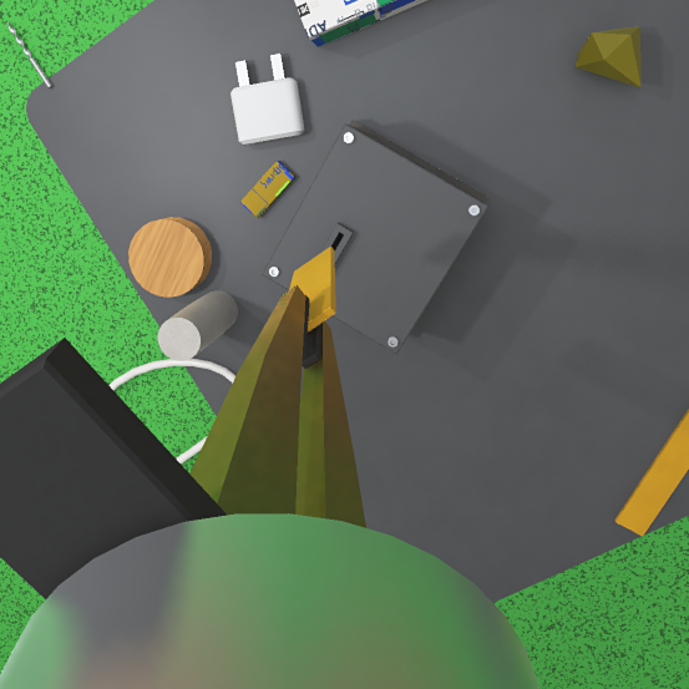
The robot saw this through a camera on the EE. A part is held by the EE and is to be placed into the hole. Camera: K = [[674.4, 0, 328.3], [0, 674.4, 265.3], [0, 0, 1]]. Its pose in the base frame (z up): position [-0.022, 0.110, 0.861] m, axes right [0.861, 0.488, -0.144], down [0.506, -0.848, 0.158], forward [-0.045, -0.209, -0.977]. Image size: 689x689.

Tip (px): x=314, y=261
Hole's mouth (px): x=332, y=249
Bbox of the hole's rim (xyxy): [321, 232, 344, 266]
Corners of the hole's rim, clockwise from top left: x=339, y=232, x=344, y=235, x=326, y=266, x=321, y=263
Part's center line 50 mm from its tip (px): x=310, y=289
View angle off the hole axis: 11.1°
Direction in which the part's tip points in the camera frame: [0.00, -0.20, 0.98]
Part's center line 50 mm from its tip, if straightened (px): x=289, y=283
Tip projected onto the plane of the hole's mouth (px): x=338, y=238
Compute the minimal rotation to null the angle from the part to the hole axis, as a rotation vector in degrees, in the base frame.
[2, -8, 0]
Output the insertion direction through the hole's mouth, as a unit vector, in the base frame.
[0.00, 0.00, -1.00]
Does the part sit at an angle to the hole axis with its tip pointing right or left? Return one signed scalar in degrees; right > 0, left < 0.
-8.1
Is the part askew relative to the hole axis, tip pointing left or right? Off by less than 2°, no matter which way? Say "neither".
Left
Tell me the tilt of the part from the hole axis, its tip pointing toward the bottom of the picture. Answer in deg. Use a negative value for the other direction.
-2.3
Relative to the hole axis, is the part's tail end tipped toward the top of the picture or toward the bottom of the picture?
Down
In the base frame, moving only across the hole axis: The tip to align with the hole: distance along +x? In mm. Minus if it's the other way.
0.1
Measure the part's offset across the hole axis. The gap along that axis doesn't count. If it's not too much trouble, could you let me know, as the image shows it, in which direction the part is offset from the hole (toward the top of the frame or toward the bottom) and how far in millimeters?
Toward the top of the frame, 5.6 mm
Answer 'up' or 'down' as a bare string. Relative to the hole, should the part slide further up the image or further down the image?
down
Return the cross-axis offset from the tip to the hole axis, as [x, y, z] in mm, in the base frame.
[0.1, -6.3, 0.0]
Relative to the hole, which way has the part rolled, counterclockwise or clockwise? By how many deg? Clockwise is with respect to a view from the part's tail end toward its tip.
Clockwise, 25.7°
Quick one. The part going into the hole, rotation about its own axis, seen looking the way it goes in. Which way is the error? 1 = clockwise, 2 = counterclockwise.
1
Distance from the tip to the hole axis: 6.3 mm
